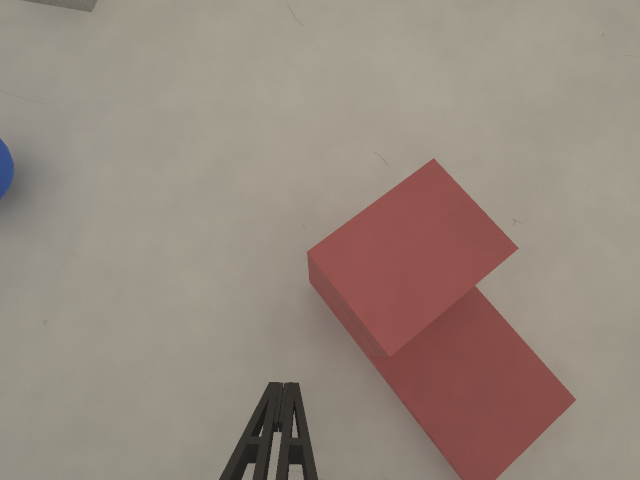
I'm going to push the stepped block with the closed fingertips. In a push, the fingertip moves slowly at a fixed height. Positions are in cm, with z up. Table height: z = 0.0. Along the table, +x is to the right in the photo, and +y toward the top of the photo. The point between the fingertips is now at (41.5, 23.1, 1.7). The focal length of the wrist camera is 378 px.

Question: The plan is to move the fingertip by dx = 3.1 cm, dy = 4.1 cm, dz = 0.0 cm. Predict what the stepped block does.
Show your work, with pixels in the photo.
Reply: The push goes from (284, 386) to (364, 278).
In the photo, it goes mostly up.
The center of mass is at (412, 294).
The push's line passes left of the center of mass.
Pushing up, left of the center of mass, turns it clockwise.
Answer: It slides, and turns clockwise by about 20° (seen from above).

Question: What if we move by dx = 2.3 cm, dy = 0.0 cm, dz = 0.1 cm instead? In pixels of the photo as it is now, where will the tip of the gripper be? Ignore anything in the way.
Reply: (345, 388)
